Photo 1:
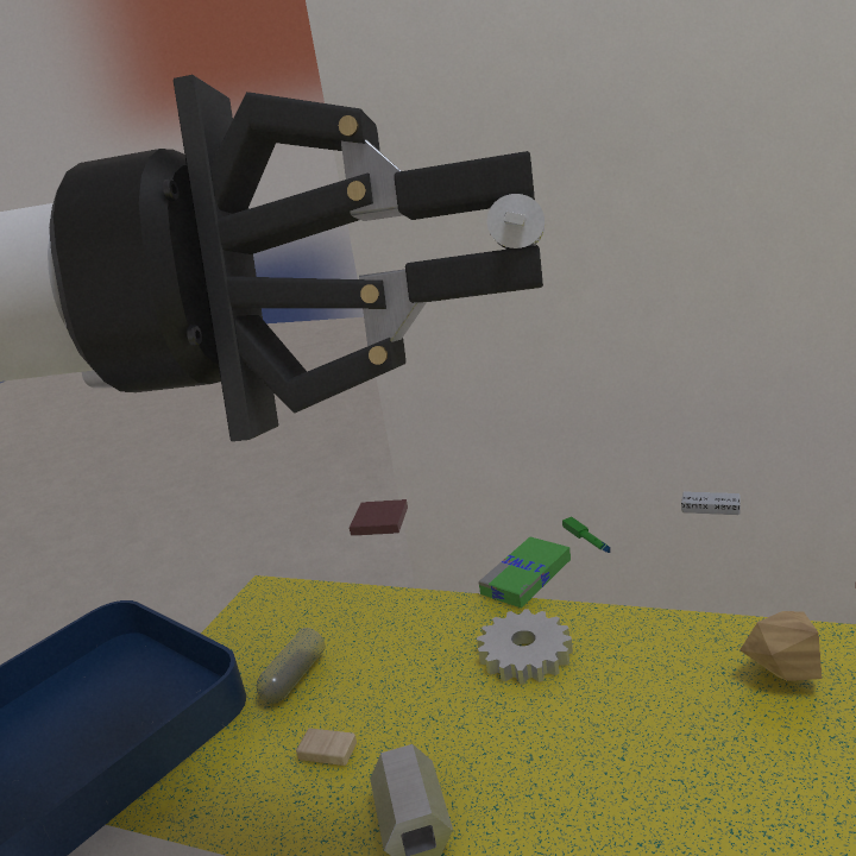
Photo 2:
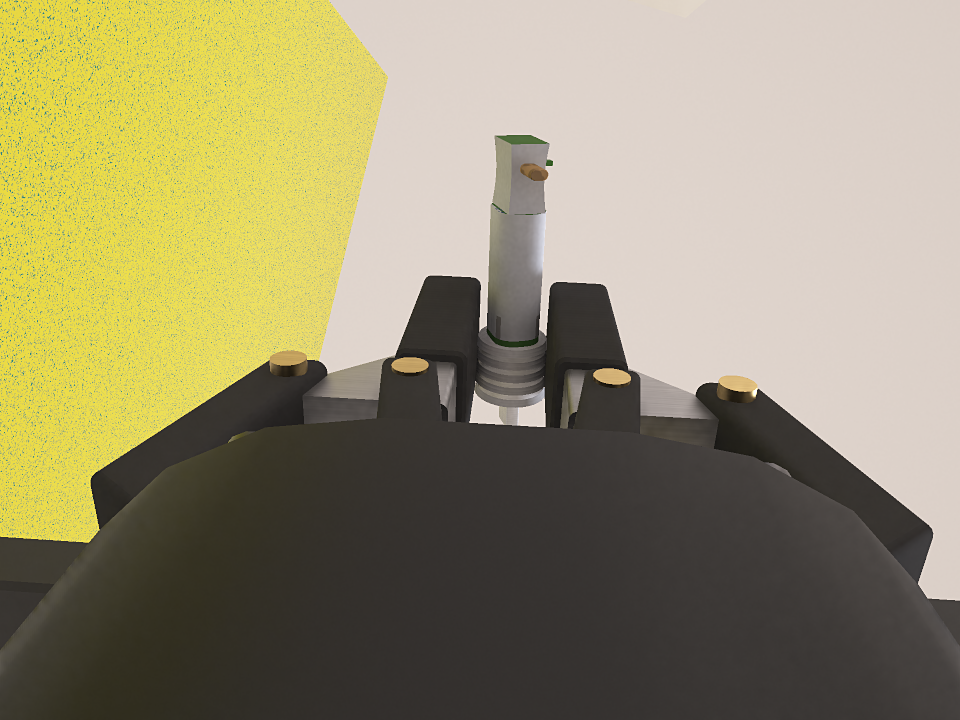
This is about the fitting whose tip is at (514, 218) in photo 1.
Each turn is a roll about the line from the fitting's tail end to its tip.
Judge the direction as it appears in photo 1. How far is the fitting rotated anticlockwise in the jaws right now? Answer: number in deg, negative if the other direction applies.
-19.4
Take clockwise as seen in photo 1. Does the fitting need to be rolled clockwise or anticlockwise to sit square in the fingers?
Anticlockwise
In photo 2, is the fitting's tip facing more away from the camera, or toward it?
Away
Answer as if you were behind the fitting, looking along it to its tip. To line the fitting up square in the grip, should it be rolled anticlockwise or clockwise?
Clockwise
